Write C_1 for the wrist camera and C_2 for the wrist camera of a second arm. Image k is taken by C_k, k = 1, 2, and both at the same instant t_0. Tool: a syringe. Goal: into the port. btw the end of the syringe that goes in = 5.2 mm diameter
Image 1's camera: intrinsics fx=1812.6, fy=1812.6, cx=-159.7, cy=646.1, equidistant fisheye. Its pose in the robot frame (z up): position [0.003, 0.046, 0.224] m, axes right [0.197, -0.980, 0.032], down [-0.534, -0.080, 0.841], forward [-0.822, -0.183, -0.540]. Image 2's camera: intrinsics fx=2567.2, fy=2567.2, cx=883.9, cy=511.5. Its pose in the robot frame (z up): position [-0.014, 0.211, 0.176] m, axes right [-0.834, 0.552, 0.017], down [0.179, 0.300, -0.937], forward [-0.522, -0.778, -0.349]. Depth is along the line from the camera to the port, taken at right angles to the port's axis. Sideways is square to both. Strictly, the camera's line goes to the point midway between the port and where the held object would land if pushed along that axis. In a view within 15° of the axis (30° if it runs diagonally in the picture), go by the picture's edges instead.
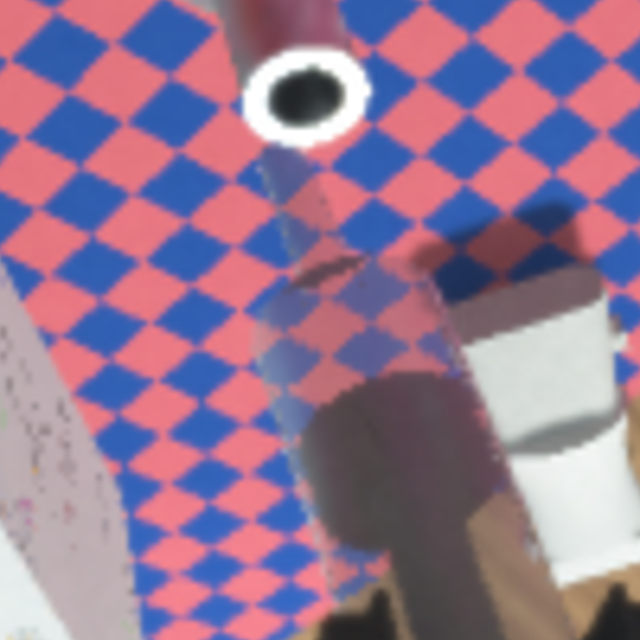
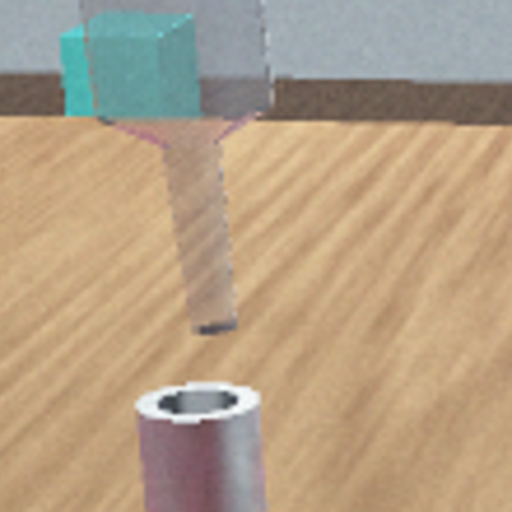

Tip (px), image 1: [280, 156]
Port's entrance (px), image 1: [306, 98]
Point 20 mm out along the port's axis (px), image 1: [353, 252]
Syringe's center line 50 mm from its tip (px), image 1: [455, 627]
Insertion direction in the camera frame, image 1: [-0.03, -0.84, 0.54]
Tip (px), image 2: [214, 329]
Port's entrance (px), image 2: [197, 401]
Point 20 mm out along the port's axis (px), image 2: [181, 197]
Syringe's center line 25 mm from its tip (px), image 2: [179, 60]
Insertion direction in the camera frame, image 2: [-0.02, 0.94, 0.35]
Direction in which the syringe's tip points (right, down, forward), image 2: [0.05, 0.95, 0.31]
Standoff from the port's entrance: 8.1 mm
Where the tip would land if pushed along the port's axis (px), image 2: [221, 411]
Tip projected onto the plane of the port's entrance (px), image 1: [263, 97]

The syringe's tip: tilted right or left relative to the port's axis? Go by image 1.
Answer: Left

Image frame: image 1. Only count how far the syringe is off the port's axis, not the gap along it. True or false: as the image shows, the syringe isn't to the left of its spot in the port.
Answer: False

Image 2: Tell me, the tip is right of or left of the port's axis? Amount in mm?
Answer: Right, 2.1 mm

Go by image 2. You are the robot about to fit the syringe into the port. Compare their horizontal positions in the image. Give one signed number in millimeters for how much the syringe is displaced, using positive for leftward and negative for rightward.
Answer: -2.1 mm
